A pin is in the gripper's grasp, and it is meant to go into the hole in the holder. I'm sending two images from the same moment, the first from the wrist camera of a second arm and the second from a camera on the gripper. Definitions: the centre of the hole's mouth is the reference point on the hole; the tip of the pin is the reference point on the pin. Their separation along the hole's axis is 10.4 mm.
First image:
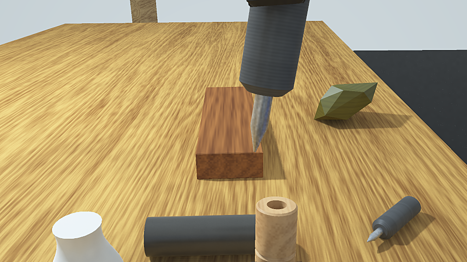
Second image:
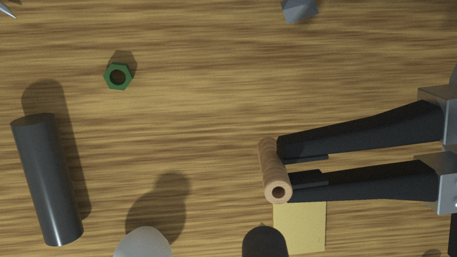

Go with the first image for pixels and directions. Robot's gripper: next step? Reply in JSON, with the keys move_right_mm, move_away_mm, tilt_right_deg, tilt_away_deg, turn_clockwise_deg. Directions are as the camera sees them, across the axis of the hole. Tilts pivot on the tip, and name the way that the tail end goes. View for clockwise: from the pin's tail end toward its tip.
{"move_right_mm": 5.3, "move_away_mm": -6.2, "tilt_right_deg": -8, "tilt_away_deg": -2, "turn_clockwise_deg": 0}
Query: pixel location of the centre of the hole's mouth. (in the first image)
(276, 204)
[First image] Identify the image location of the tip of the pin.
(254, 151)
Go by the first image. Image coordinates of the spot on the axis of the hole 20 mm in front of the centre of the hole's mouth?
(279, 119)
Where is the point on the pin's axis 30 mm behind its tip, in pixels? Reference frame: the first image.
(276, 19)
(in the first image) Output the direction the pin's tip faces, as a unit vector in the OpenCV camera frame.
[-0.14, 0.95, 0.27]
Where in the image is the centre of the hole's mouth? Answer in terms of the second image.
(278, 192)
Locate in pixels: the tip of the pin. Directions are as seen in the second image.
(261, 223)
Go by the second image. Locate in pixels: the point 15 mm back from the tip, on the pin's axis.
(264, 244)
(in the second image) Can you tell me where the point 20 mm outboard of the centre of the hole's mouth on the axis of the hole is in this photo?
(286, 224)
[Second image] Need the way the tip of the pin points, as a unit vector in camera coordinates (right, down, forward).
[0.03, -0.18, 0.98]
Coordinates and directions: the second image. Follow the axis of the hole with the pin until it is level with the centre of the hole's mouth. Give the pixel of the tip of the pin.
(259, 206)
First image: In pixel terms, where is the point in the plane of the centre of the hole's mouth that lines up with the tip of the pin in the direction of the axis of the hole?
(254, 192)
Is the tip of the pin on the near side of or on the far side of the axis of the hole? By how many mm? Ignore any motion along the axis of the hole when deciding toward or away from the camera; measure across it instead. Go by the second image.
Far side, 4 mm
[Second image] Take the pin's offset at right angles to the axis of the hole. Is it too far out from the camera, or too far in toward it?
Too far out from the camera, 4 mm.
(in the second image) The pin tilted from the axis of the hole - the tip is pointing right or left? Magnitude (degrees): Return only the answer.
0°
